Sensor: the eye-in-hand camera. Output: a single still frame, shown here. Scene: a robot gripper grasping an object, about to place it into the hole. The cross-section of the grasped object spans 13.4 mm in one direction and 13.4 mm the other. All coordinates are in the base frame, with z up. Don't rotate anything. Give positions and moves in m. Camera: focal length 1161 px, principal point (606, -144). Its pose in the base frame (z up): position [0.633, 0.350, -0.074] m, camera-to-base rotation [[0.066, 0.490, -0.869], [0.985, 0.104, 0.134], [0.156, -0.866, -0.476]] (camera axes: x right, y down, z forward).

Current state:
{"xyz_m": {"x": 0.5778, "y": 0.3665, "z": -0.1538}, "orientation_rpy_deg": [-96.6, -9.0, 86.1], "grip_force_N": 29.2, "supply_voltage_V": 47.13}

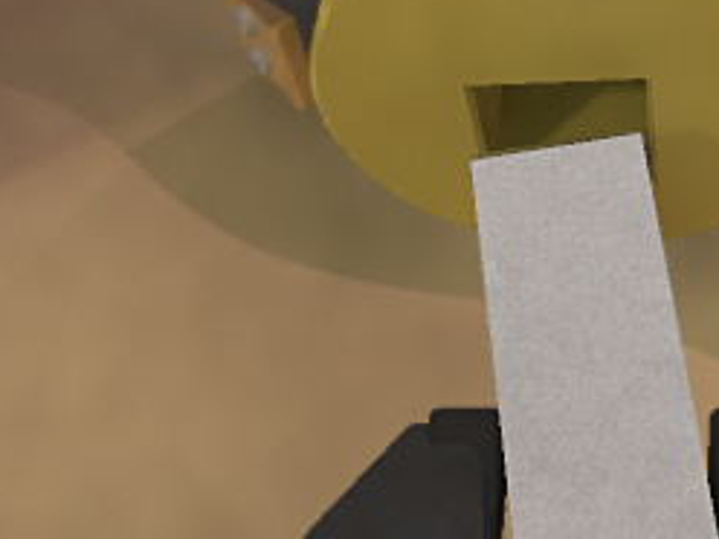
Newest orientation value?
[-96.6, -9.0, 86.1]

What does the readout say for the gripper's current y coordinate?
0.3665 m

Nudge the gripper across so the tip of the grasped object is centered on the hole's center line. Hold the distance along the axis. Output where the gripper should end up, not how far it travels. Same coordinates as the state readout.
{"x": 0.5774, "y": 0.3675, "z": -0.1556}
